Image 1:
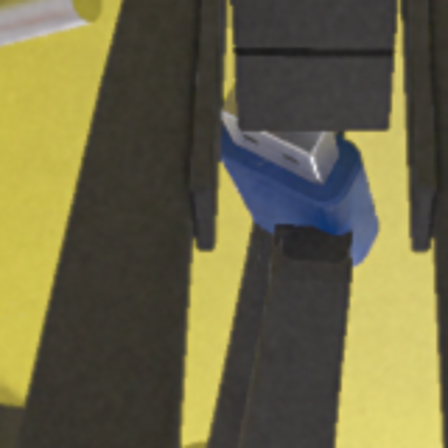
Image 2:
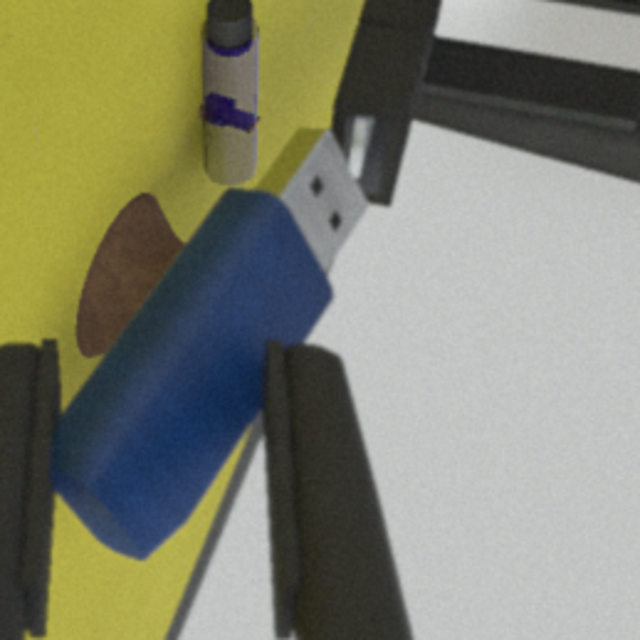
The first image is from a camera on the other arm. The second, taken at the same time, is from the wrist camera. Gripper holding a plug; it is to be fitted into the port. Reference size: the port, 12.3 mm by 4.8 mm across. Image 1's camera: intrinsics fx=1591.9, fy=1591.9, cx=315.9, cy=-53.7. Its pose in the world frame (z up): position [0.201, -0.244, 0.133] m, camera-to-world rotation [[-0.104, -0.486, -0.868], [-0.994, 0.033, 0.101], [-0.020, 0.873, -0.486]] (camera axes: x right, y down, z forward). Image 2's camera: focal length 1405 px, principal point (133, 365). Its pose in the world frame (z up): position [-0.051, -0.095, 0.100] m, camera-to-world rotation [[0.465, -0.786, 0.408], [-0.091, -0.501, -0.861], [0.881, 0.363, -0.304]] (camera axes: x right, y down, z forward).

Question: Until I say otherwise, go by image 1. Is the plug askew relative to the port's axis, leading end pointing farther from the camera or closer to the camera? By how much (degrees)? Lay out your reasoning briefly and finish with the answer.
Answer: Leading end at (273, 116)
30 mm back along its center line: (303, 190)
If it were straight, that would be at (277, 253)
The difference has a component of 57.4 px farther from the camera
At about 6.91 px/mm, that's 57.4 / 6.91 = 8.3 mm
Its tail end leans asin(8.3 / 30) = 16° that way, so its leading end points closer to the camera
Answer: 16° closer
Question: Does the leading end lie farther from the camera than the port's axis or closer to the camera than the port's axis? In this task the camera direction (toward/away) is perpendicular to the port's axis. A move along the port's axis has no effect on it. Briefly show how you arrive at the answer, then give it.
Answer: Image 1: leading end at (273, 116), port at (313, 98)
Image 2: leading end at (334, 166), port at (363, 155)
Let g be the gap along the axis, d the offset away from image 1's camera, and s the offset to the right in image 1
s ≈ -4.4 mm
In image 1 it looks 2.0 mm out along the axis: 0.58 g - 0.82 d - 0.02 s = 2.0
In image 2 it looks 1.9 mm out along the axis: 0.72 g + 0.04 d + 0.69 s = 1.9
Solving: g = 6.7 mm, d = 2.4 mm
Answer: farther
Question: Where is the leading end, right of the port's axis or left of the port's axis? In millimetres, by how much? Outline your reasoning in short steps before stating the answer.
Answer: Leading end at (273, 116), port at (313, 98)
Gap along the axis ≈ 6.8 mm
Pushed straight in, it lands at (272, 79)
Its miss has a component of 41.1 px left
Scale that way ≈ 9.38 px/mm
Offset = 41.1 / 9.38 = 4.4 mm
Answer: 4.4 mm left
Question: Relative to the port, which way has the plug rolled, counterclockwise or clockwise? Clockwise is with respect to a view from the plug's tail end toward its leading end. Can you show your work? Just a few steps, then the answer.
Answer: Across its leading end, its midline runs from (263, 133) to (283, 98)
Matched to the port, that would run from (273, 135) to (273, 96)
So it's rolled about 29° counterclockwise
Answer: counterclockwise
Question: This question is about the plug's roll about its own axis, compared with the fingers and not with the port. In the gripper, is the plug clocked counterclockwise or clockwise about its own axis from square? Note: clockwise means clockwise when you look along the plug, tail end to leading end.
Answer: counterclockwise
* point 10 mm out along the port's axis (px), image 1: (313, 150)
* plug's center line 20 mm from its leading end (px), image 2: (244, 297)
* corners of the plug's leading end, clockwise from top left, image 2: (297, 125), (330, 126), (371, 206), (339, 203)
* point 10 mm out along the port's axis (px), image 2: (346, 218)
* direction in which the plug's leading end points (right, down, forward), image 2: [0.54, -0.75, 0.38]
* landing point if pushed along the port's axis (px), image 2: (347, 124)
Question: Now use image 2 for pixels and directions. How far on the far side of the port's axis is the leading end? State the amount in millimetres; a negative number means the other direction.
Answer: -4.2
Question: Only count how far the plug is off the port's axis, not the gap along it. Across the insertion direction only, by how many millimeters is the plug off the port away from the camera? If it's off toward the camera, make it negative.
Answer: -4.2 mm
